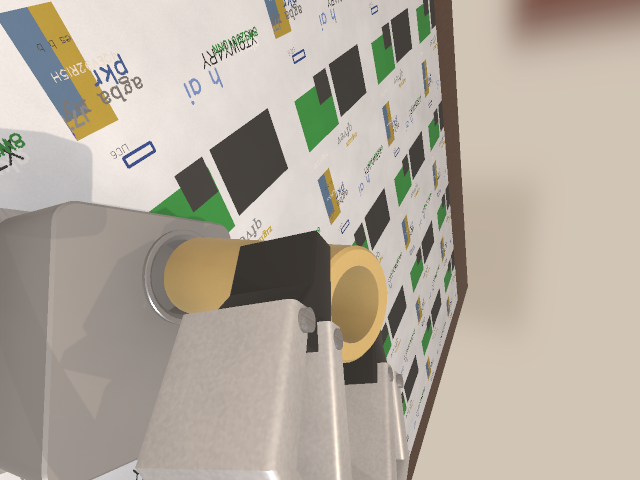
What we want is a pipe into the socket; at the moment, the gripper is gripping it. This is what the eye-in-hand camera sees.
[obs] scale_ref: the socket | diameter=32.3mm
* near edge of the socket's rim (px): (154, 278)

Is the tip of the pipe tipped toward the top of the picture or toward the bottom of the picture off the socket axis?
up

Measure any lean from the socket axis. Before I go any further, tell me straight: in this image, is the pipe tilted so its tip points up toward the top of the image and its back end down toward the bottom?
Yes

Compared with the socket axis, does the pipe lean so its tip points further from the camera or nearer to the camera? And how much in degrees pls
13 degrees further

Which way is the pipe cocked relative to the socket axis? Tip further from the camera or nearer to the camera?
further
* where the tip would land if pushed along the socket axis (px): (187, 276)
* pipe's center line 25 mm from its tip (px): (235, 281)
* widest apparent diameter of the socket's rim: 75 px
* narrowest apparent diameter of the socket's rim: 60 px
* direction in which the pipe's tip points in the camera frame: [-0.73, -0.03, 0.68]
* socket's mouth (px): (187, 276)
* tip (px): (201, 275)
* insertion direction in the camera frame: [-0.86, 0.10, 0.50]
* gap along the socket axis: 8 mm
